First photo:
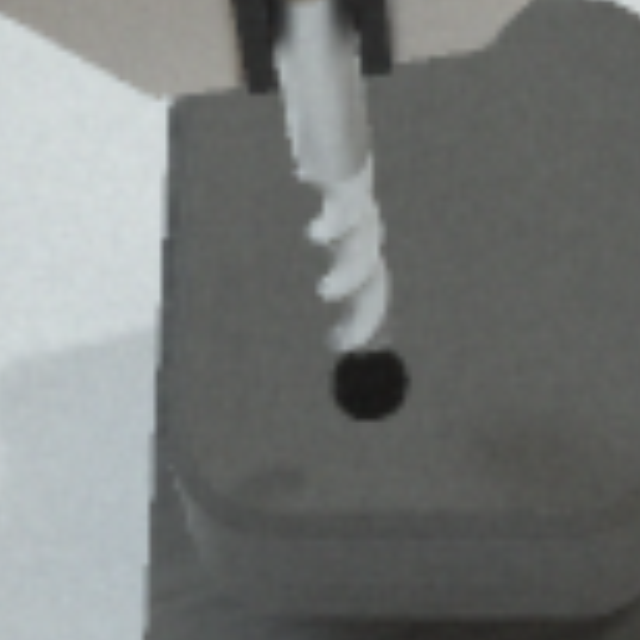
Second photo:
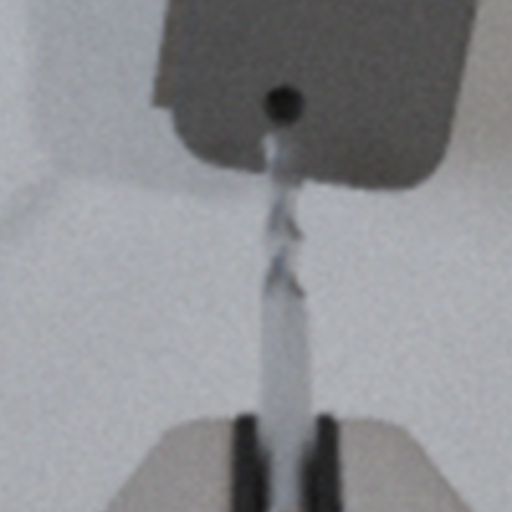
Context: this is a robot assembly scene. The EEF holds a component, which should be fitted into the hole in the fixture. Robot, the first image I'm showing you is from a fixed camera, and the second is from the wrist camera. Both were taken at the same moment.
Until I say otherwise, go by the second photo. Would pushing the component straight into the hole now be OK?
Yes. It's lined up and straight, so slide it straight in.
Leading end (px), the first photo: x=361, y=337
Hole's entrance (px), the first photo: x=369, y=382
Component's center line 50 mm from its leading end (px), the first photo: x=312, y=24
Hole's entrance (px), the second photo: x=284, y=105
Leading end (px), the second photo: x=283, y=141
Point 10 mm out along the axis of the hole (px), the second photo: x=284, y=146
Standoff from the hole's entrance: 9 mm
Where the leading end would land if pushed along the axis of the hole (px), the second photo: x=283, y=105
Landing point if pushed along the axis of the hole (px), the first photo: x=368, y=383
